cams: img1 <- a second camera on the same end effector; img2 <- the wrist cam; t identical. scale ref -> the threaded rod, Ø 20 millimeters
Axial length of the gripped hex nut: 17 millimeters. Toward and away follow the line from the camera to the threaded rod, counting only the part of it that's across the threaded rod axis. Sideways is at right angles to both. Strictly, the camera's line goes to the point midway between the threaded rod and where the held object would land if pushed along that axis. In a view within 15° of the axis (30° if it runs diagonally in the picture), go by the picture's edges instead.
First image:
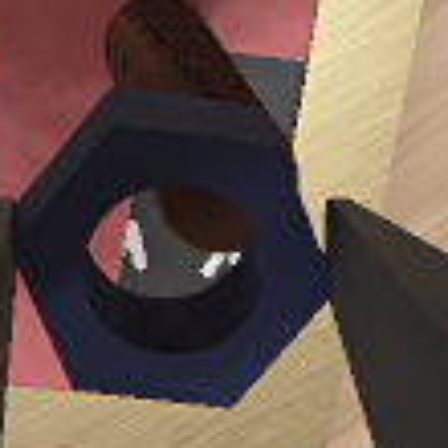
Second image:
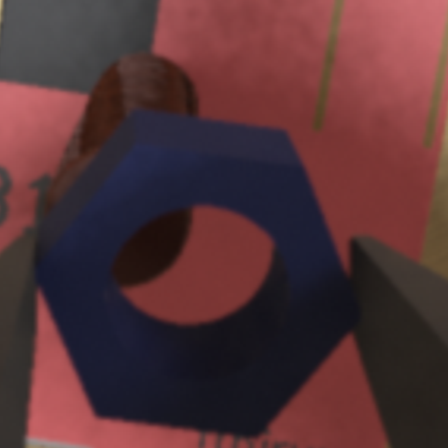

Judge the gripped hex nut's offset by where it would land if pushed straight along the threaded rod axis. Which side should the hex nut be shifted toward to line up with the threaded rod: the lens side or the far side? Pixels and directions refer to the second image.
the far side
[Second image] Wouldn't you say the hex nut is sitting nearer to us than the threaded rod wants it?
Yes
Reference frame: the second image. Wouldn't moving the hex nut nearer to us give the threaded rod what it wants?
No
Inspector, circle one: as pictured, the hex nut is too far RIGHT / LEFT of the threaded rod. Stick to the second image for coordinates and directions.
Right
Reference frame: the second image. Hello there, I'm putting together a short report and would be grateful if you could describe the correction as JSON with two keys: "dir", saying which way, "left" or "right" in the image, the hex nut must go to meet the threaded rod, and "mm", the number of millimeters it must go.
{"dir": "left", "mm": 9}
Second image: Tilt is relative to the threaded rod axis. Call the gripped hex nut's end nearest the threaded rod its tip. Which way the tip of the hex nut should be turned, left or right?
It should be turned to the right.
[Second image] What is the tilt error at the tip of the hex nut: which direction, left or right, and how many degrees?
Left, 4°
